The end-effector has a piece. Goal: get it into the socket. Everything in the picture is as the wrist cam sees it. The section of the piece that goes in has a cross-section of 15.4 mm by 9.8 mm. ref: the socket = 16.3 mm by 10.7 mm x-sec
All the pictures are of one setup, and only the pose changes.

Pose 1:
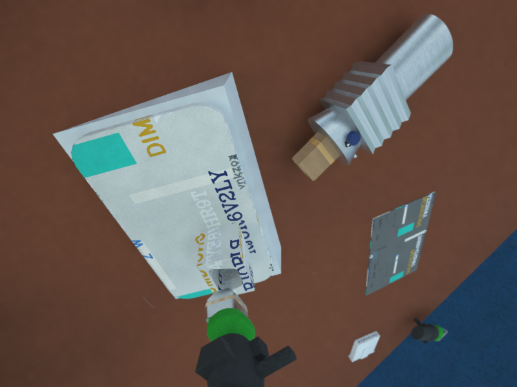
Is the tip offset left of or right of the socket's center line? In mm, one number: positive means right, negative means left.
0.1
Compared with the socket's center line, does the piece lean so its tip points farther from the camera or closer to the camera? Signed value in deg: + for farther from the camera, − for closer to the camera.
10.4
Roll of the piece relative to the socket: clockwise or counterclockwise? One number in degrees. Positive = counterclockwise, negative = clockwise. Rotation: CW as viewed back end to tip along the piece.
15.9
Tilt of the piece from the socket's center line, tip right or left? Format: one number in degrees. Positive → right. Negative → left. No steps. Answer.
-3.9
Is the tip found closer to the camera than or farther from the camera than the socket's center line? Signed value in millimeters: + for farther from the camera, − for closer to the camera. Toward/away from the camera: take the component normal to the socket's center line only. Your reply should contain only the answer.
-0.2
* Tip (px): (227, 295)
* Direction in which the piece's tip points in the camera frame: [-0.18, -0.41, 0.90]

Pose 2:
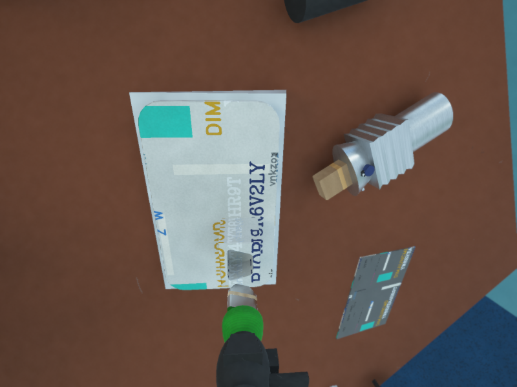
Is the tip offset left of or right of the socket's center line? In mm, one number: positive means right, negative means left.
0.7
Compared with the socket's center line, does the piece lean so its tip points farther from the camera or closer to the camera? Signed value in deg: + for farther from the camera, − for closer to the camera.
0.0
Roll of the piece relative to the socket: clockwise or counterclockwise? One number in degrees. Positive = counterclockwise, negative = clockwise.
0.0
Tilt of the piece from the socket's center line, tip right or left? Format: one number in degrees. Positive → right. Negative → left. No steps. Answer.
0.7
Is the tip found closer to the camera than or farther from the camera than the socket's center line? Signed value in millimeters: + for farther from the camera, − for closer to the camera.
1.8
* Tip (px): (242, 292)
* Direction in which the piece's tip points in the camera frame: [-0.06, -0.43, 0.90]

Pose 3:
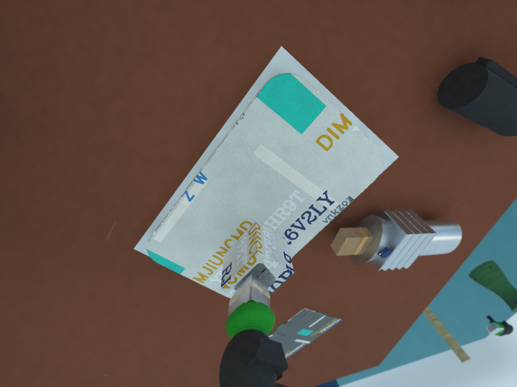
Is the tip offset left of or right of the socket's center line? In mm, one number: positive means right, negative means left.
-1.8
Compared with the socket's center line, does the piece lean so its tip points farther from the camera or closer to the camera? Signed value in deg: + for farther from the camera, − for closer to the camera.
-5.6
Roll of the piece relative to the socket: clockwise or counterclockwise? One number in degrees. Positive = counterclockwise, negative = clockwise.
5.6
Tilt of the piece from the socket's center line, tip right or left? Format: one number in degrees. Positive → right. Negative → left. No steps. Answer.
3.9
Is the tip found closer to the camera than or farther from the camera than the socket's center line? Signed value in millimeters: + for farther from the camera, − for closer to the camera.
-0.3
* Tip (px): (251, 283)
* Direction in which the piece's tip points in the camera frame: [0.02, -0.56, 0.83]

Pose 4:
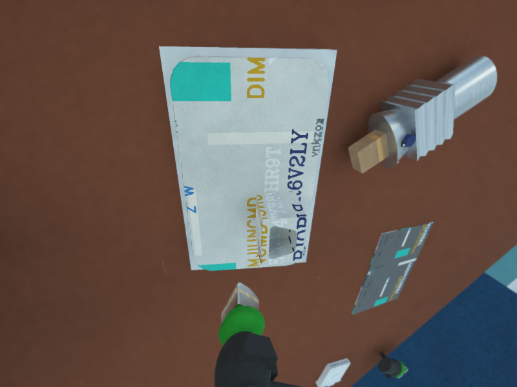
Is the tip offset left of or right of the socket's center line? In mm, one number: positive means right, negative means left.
-18.9
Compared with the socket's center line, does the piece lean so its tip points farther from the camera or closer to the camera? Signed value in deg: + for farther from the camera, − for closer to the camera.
4.3
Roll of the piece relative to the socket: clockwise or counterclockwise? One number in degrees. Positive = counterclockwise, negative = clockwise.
-23.9
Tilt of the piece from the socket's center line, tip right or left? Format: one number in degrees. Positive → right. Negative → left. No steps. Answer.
1.8
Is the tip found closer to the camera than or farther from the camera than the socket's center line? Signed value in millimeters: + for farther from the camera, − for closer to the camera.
11.9
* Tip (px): (240, 292)
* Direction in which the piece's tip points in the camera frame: [-0.07, -0.43, 0.90]

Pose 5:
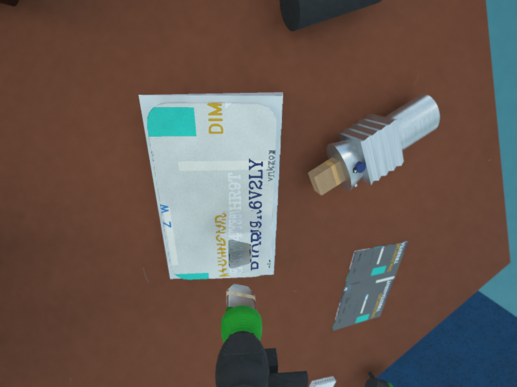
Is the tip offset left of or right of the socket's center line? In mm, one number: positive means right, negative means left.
0.0
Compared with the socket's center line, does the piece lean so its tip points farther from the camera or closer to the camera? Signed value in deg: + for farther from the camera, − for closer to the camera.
0.0
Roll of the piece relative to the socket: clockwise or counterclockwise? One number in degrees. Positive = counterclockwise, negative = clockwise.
0.0
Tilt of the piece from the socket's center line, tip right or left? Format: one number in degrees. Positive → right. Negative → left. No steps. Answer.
0.0
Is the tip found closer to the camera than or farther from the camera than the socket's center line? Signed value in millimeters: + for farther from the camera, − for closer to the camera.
0.0
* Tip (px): (240, 292)
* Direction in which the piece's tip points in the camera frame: [-0.07, -0.43, 0.90]

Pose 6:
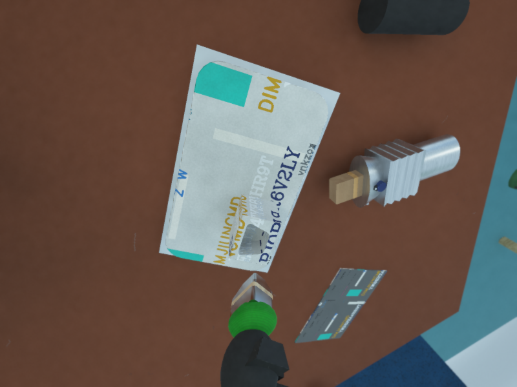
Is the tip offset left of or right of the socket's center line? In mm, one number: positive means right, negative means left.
-1.4
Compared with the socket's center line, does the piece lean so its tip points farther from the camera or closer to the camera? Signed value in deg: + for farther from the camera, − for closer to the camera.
-8.5
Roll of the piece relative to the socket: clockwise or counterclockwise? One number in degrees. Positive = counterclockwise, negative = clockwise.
-15.0
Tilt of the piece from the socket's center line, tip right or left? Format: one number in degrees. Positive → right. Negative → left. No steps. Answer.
7.1
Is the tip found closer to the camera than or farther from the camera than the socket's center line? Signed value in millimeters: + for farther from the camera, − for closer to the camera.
3.7
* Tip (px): (254, 282)
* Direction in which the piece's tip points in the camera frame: [0.04, -0.57, 0.82]

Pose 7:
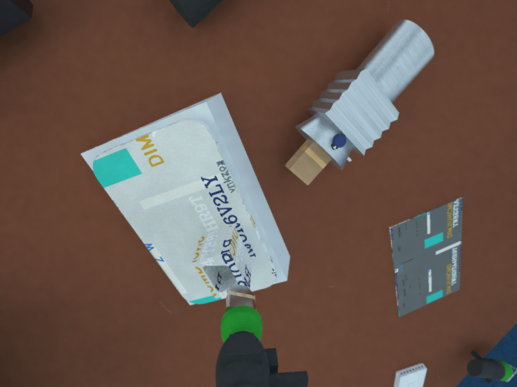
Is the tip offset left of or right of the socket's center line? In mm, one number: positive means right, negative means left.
8.5
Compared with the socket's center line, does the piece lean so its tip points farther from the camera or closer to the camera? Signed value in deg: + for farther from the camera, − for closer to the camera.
3.0
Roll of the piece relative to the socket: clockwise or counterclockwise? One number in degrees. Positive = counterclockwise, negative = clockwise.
-21.9
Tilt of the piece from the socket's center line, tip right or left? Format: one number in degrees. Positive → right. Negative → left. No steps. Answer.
-5.5
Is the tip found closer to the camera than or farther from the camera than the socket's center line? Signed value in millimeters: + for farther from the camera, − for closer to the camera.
-6.5
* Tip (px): (240, 292)
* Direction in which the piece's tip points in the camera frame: [-0.07, -0.43, 0.90]
